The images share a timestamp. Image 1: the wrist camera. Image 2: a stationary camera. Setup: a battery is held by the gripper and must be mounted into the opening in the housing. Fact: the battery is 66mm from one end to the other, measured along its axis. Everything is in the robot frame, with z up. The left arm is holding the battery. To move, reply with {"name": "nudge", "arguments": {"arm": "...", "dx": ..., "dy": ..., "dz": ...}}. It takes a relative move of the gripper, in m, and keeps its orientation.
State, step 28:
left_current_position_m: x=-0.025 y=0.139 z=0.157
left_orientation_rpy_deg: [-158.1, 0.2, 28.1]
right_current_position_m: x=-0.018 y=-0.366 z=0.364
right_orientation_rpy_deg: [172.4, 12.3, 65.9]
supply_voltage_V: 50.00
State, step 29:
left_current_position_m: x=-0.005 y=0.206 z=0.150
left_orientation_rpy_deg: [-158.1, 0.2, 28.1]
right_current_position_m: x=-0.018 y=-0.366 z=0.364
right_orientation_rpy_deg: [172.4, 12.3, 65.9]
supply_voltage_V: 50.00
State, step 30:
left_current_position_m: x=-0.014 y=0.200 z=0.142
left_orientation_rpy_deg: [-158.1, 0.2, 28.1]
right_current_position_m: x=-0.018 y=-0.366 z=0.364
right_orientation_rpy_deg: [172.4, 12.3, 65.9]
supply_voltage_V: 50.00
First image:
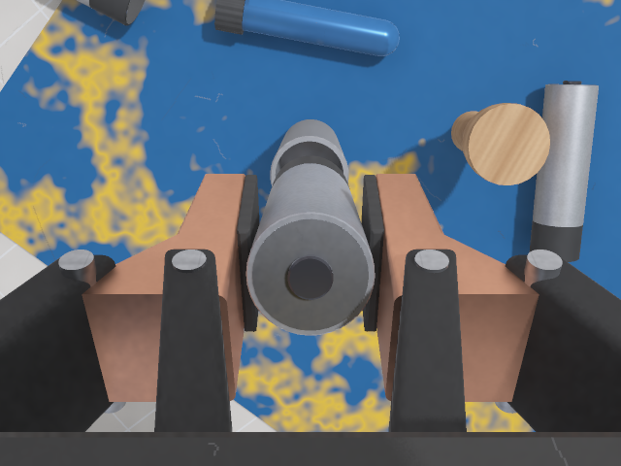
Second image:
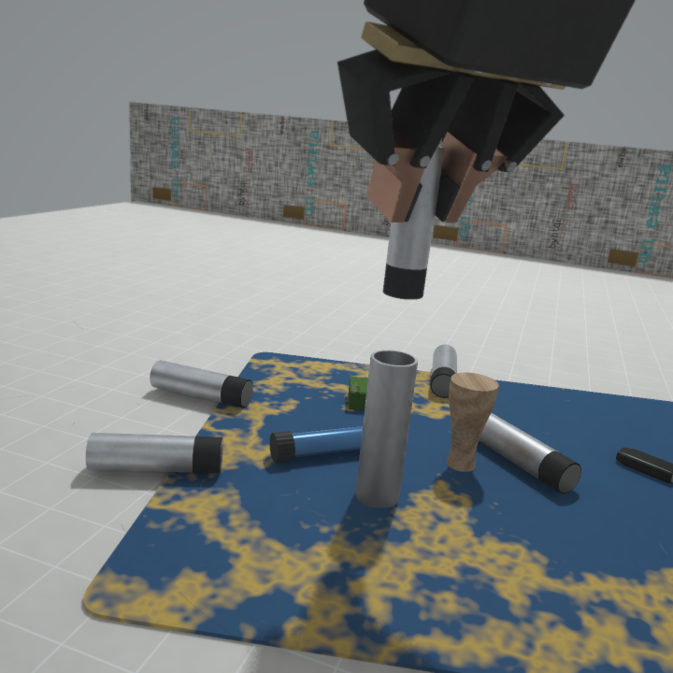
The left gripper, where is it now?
x=-0.014 y=0.200 z=0.142
